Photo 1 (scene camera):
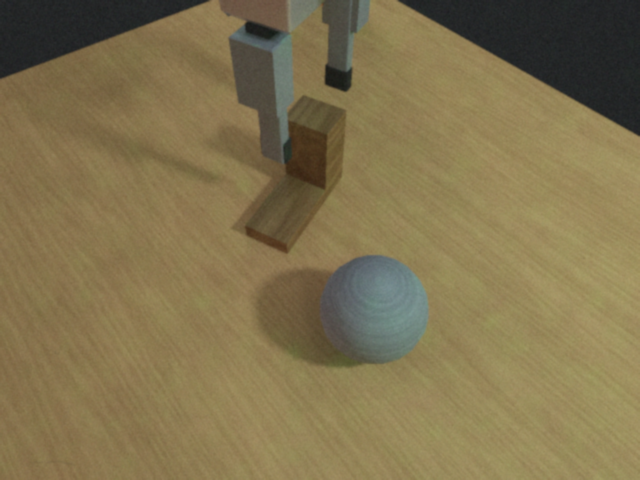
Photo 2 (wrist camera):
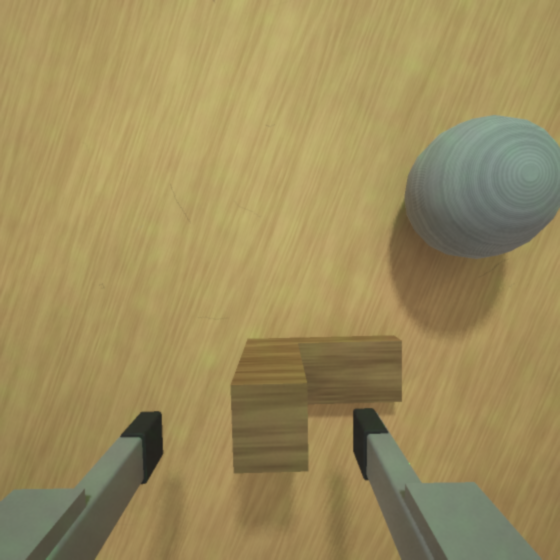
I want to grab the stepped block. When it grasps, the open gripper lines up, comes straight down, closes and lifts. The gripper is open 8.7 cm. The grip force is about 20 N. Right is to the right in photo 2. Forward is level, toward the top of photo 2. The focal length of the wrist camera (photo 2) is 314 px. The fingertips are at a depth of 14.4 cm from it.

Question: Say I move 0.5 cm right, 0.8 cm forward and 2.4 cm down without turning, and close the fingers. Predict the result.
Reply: It's held firmly, and lifts cleanly.

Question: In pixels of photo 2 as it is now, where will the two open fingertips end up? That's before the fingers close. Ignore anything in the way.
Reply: [188, 394] and [351, 391]

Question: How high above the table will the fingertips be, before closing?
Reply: 3.8 cm

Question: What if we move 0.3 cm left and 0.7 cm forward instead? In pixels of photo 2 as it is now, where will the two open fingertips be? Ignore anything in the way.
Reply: [156, 419] and [347, 416]

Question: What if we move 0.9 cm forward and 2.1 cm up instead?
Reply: [142, 442] and [365, 438]

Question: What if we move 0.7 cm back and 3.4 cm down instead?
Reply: [185, 411] and [338, 409]

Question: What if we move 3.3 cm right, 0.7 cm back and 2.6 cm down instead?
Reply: [240, 418] and [400, 415]
